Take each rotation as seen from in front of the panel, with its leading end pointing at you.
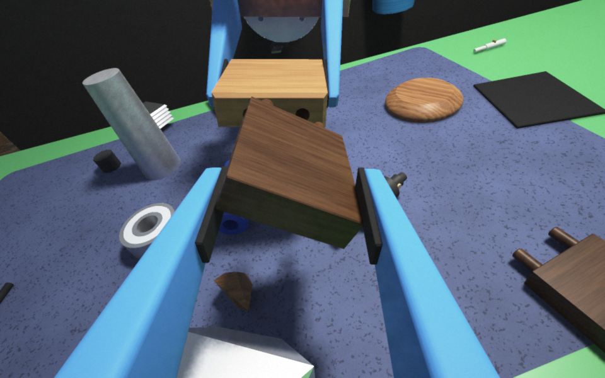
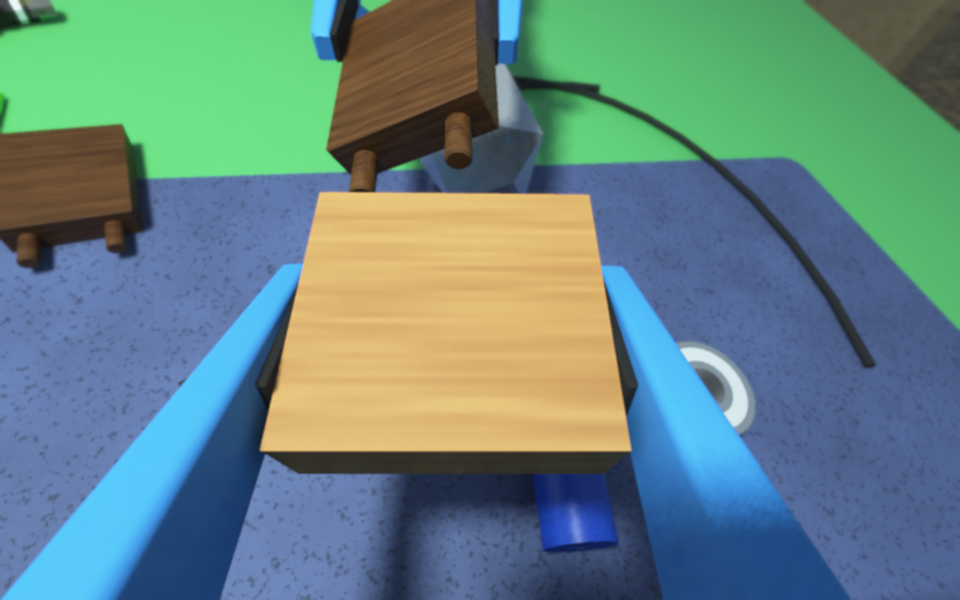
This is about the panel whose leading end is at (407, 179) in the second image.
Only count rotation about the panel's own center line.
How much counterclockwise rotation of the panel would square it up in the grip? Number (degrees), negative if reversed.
-25

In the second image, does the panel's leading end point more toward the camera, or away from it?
toward
